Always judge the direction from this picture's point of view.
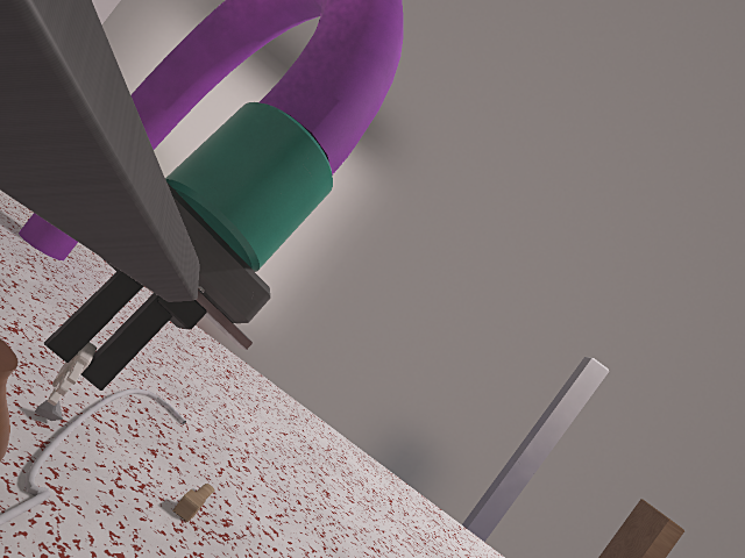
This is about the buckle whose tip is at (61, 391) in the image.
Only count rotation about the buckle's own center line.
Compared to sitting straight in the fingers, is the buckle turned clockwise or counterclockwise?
counterclockwise
